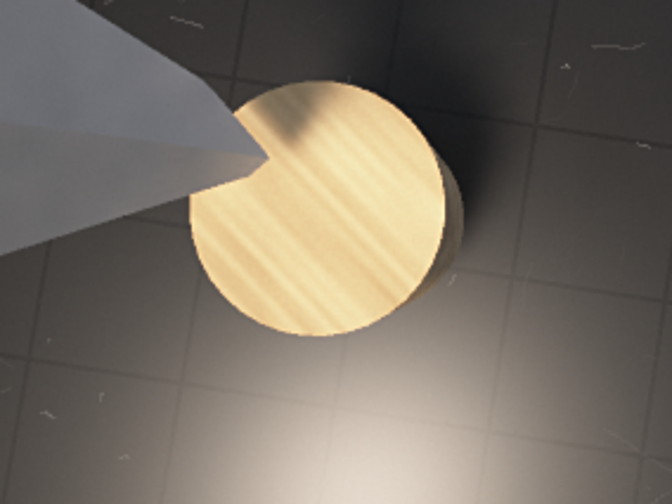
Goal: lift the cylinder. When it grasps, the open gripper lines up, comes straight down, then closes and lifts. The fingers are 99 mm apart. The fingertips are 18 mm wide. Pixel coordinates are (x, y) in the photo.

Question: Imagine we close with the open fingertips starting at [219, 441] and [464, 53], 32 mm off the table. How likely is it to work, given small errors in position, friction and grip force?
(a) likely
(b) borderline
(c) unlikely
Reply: a
